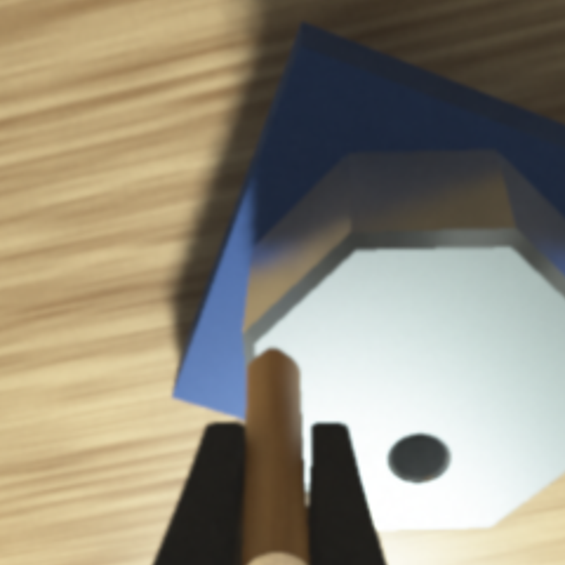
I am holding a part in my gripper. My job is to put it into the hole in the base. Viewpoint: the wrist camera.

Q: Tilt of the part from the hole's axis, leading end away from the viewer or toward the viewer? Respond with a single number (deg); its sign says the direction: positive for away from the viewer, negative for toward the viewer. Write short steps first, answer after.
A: If it were straight, the part would be seen about 34° from end-on
It's seen about 32° from end-on
Its back end leans 34 - 32 = 2° toward the viewer, so its leading end points away from the viewer
So: 2
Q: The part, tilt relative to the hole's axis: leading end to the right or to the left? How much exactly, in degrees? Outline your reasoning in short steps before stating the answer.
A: Leading end at (273, 357)
20 mm back along its center line: (275, 487)
If it were straight, that would be at (263, 493)
The difference has a component of 12.9 px to the right
At about 12.31 px/mm, that's 12.9 / 12.31 = 1.0 mm
Its back end leans asin(1.0 / 20) = 3° that way, so its leading end points to the left
So: Left, 3 degrees
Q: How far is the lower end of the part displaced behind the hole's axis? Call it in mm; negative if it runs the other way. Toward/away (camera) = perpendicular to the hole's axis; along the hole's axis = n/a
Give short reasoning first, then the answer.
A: Leading end at (273, 357), hole at (418, 459)
Gap along the axis ≈ 12.6 mm
Pushed straight in, it lands at (278, 289)
Its miss has a component of 171.7 px toward the viewer
Scale that way ≈ 7.61 px/mm
Offset = 171.7 / 7.61 = 22.6 mm
So: -22.6
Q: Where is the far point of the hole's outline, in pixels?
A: (418, 481)
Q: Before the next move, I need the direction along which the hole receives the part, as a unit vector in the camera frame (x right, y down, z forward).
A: [0.00, -0.64, 0.77]
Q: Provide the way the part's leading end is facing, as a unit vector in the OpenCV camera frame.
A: [-0.05, -0.61, 0.79]
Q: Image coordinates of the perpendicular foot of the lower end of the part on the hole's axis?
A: (425, 532)
